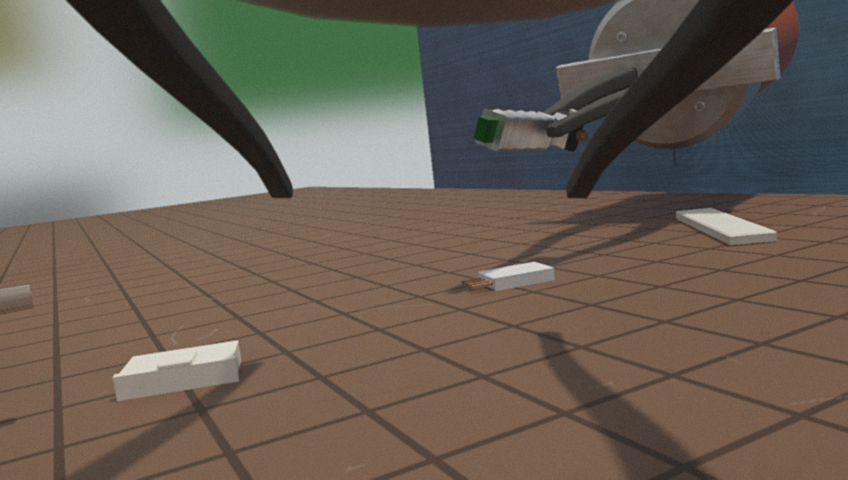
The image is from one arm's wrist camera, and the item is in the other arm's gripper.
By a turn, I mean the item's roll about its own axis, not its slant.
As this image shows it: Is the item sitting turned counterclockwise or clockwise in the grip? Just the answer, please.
Clockwise
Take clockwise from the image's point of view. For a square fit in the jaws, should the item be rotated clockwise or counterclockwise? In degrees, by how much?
Counterclockwise, 22 degrees
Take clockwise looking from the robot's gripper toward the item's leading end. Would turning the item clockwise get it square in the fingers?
Yes
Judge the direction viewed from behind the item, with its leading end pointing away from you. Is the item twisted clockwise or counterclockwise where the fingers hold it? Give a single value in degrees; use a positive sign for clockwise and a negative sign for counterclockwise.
-22
